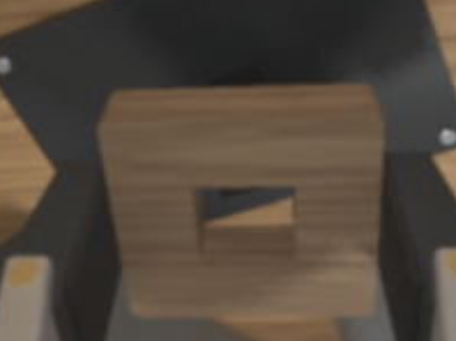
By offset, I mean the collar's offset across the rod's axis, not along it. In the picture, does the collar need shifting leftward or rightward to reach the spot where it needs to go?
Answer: It needs shifting leftward.

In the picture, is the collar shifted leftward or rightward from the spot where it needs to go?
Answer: It's shifted rightward.

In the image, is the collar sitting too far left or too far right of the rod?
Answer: Right

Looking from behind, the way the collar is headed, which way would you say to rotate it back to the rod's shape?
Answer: Counterclockwise.

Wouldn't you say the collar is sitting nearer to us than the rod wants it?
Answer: No

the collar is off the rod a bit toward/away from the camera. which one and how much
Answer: away, 2.3 mm
